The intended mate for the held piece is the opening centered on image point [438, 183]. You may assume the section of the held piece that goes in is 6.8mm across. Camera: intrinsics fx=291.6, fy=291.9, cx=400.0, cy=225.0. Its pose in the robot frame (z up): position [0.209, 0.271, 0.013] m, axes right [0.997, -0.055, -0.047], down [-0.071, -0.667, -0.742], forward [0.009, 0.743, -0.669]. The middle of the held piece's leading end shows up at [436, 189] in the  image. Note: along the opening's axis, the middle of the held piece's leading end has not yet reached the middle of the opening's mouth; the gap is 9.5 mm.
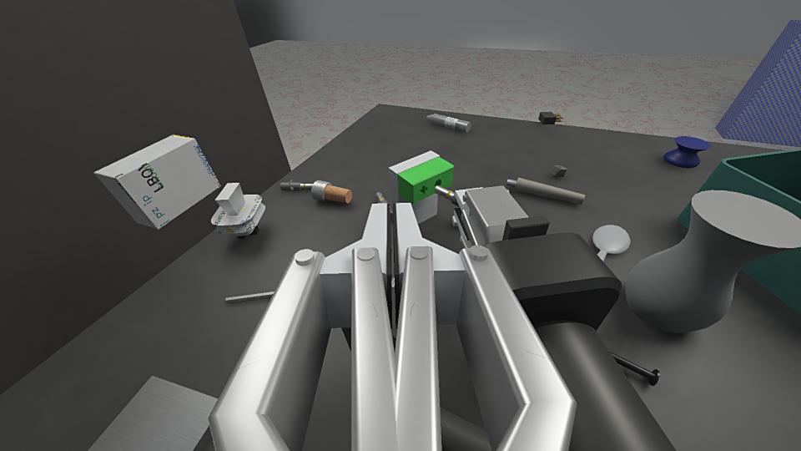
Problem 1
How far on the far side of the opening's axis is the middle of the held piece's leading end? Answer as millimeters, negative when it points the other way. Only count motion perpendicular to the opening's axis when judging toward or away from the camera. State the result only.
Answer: -9
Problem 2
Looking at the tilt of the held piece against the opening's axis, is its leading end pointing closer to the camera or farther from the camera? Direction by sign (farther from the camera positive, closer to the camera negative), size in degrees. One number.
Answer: -7
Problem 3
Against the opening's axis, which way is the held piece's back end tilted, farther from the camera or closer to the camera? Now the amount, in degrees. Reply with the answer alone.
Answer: 7 degrees farther
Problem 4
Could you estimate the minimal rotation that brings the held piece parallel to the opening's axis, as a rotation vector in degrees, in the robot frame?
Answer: [0, 0, -11]
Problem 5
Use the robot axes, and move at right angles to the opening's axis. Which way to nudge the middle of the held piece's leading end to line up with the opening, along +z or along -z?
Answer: -z
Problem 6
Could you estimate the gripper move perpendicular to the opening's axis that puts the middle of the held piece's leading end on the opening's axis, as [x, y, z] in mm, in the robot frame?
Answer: [8.3, 5.2, -3.6]
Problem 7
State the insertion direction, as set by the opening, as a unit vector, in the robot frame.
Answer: [-0.53, 0.85, 0.00]
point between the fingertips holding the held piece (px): [468, 201]
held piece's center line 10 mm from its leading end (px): [446, 194]
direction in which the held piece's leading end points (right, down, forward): [-0.72, -0.44, 0.54]
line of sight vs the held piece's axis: 60 degrees
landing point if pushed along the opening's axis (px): [429, 184]
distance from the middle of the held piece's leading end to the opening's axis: 11 mm
